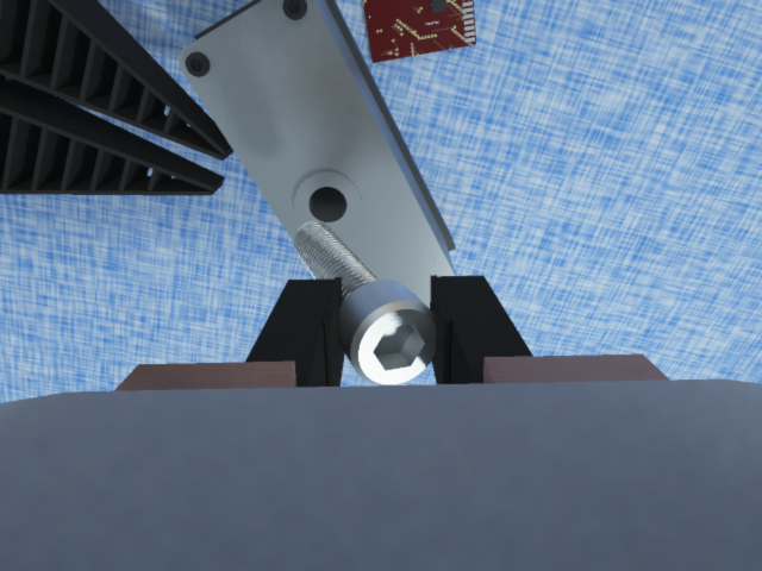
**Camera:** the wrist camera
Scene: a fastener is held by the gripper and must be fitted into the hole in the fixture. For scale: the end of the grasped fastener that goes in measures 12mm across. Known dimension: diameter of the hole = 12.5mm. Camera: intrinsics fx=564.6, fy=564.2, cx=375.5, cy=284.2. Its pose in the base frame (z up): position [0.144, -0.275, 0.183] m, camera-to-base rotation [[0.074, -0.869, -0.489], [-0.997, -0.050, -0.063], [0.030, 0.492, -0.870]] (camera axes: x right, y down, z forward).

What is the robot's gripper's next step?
Tilt the fastener's tail end 18° left and 8° away from the camera, pivoting on its tip. Shift the fastener 3.0 mm right and 0.6 mm towards the camera. Then guide it straight in.
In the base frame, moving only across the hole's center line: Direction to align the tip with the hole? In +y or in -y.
-y
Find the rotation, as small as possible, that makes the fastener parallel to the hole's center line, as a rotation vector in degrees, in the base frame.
[-18, -6, 0]
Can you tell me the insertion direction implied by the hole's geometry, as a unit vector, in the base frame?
[0.00, 0.00, -1.00]
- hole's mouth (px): [327, 204]
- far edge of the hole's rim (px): [325, 222]
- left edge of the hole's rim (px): [308, 202]
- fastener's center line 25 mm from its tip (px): [338, 271]
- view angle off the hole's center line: 22°
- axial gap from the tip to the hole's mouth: 26.7 mm
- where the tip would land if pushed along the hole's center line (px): [318, 205]
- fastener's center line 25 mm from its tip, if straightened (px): [306, 282]
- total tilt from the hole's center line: 19°
